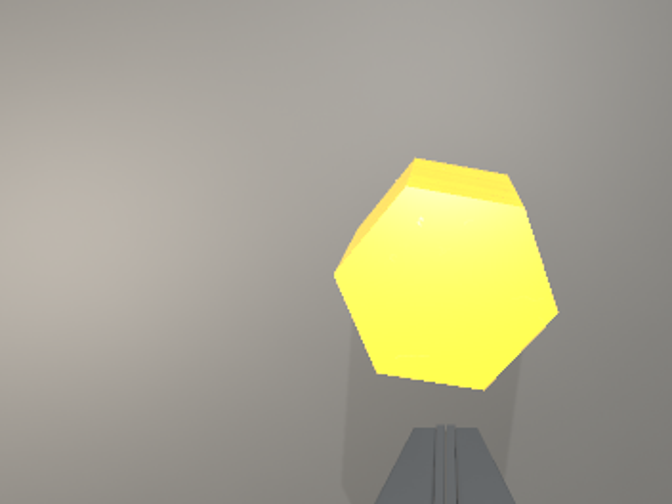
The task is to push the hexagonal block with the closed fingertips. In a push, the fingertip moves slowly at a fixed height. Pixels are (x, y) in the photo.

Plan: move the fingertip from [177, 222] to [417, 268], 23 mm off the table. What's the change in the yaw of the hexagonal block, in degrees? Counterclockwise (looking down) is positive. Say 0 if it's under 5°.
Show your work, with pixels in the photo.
In the photo, it goes mostly right.
The center of mass is at [447, 266]. Projected to the push's height, it's at [447, 276].
The push's line passes through the center of mass.
Pushing right, through the center of mass, slides it with almost no turn.
Answer: 0
